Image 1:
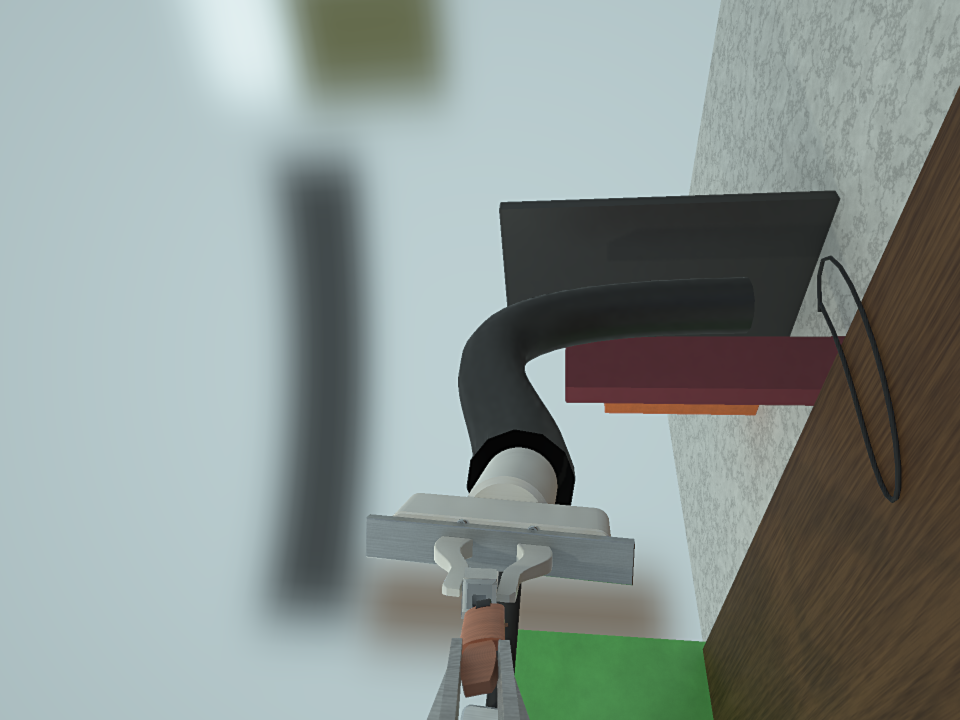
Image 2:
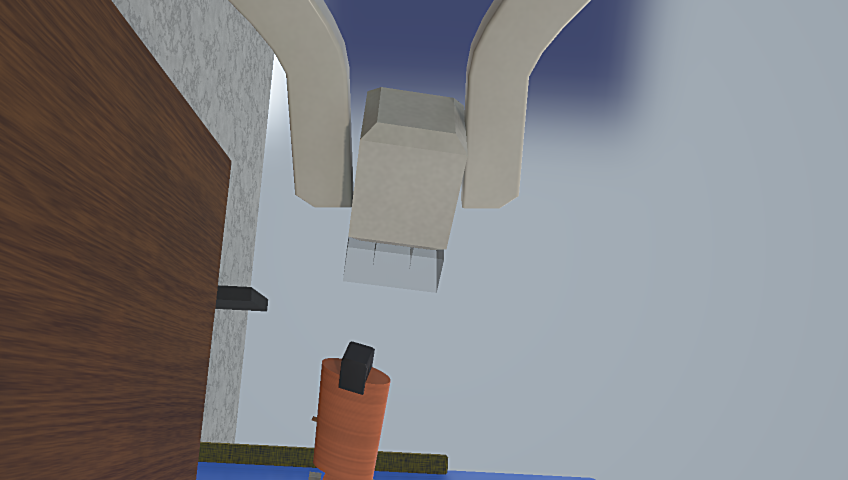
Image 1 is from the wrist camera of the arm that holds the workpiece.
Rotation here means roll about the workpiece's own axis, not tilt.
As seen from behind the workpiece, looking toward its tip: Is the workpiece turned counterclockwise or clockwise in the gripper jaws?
Counterclockwise

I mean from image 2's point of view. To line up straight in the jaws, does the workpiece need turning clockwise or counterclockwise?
Counterclockwise

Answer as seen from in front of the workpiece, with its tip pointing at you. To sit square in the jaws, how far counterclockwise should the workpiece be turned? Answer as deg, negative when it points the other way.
13

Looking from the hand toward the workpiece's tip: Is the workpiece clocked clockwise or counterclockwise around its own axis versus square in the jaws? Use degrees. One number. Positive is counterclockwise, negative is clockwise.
13

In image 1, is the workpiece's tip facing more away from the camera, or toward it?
Away
